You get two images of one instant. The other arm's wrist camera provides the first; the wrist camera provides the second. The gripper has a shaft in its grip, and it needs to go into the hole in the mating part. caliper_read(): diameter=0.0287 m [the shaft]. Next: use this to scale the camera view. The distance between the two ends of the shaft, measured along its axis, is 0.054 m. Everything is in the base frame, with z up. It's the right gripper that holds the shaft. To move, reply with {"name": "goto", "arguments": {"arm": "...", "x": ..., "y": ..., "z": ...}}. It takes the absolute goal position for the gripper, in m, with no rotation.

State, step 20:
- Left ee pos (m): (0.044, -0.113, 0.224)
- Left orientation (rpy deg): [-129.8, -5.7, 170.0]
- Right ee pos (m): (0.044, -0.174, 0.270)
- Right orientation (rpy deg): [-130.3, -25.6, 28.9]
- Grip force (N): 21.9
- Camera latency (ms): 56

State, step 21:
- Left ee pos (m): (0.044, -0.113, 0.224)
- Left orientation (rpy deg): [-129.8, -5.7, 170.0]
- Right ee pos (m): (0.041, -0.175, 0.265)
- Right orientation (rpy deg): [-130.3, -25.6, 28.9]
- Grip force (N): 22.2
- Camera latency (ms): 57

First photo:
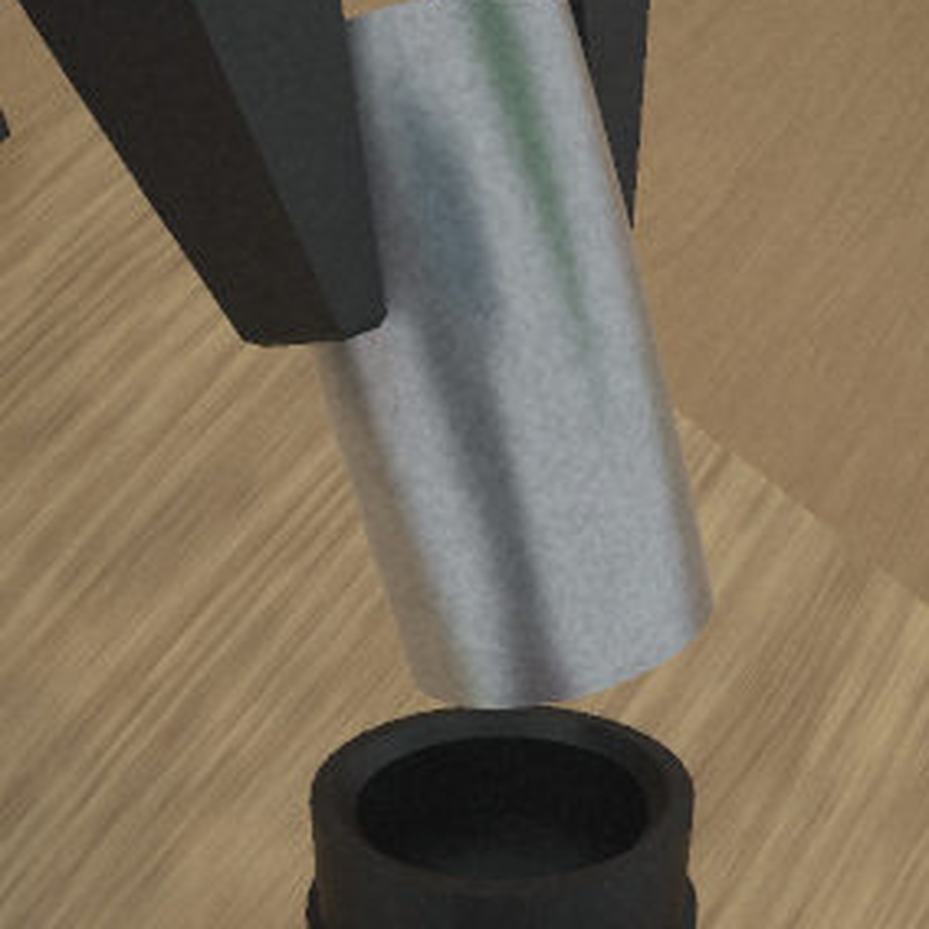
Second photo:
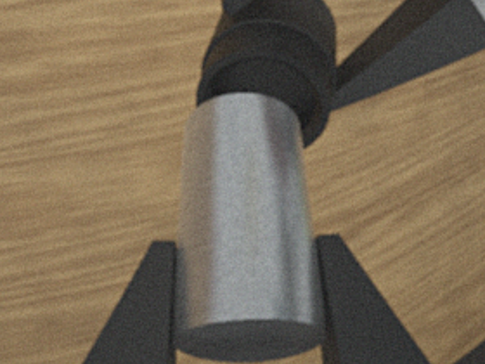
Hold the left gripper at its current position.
{"name": "goto", "arguments": {"arm": "left", "x": 0.044, "y": -0.113, "z": 0.224}}
